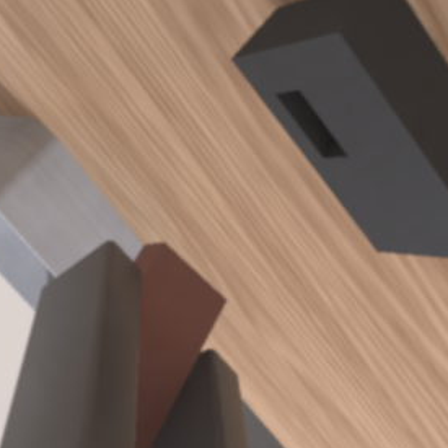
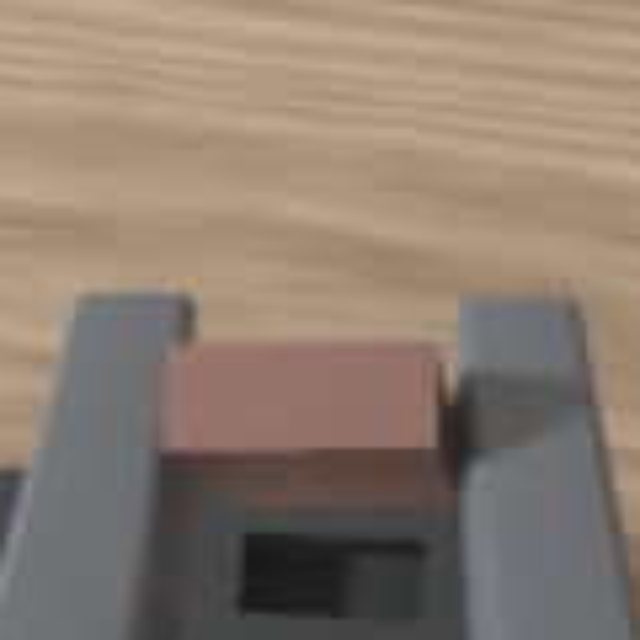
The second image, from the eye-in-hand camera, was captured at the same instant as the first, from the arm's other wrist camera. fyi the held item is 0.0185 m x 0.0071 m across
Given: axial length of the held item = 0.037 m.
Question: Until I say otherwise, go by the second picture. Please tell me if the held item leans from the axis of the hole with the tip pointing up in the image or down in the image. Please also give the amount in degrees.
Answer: 8° up
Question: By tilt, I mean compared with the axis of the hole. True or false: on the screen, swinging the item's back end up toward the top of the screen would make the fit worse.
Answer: False
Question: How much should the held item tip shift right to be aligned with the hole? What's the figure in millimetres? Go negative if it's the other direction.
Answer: -1.7
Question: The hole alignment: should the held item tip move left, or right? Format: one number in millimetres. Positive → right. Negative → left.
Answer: -1.7
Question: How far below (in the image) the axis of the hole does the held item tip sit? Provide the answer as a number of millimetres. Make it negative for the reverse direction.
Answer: 0.1
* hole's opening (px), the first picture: (311, 125)
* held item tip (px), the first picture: (185, 272)
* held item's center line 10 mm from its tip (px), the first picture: (161, 314)
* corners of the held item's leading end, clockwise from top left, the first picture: (144, 244), (164, 241), (227, 300), (205, 300)
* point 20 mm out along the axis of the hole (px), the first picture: (261, 188)
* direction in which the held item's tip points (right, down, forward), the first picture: [0.48, -0.72, 0.51]
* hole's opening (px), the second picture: (333, 576)
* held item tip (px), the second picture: (349, 463)
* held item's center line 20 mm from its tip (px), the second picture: (325, 430)
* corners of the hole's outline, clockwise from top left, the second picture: (243, 531), (427, 540), (425, 622), (237, 613)
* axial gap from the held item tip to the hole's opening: 45.0 mm
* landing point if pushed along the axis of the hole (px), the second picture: (349, 577)
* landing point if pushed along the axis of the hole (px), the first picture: (307, 119)
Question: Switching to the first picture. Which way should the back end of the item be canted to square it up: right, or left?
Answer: It should be canted left.
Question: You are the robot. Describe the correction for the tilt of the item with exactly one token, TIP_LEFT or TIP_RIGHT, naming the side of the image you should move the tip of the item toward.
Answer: TIP_RIGHT
